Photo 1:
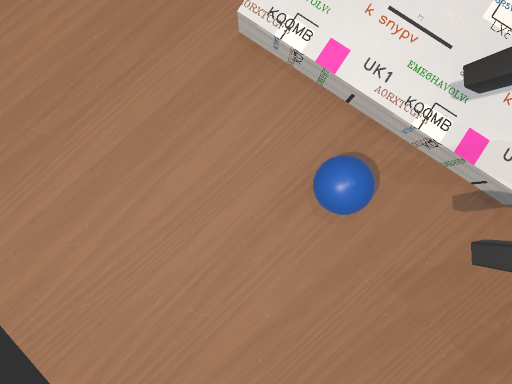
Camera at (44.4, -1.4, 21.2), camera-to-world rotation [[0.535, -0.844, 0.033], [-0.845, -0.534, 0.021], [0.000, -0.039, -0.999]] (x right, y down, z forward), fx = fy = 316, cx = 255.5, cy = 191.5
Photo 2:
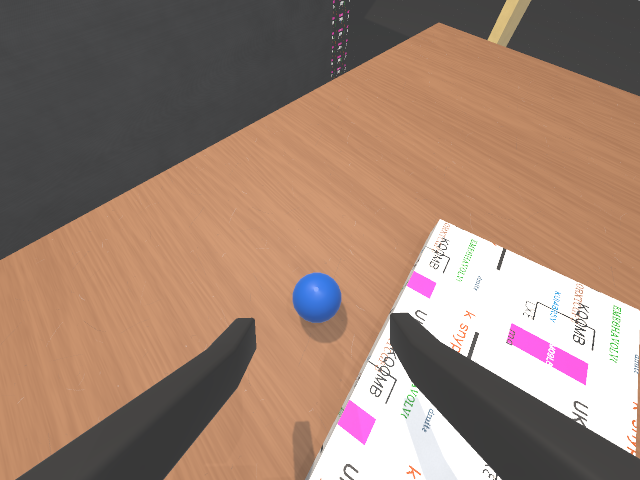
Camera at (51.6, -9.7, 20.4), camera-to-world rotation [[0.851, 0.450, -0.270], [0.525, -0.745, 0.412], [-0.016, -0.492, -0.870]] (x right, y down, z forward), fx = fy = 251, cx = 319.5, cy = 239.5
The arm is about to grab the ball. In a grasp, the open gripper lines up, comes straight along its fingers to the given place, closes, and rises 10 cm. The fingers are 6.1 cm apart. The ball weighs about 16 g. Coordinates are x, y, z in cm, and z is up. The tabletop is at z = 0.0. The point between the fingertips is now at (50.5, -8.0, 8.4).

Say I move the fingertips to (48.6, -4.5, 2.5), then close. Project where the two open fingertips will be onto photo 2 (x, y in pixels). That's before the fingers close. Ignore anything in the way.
(284, 289) and (367, 286)

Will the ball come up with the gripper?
Yes
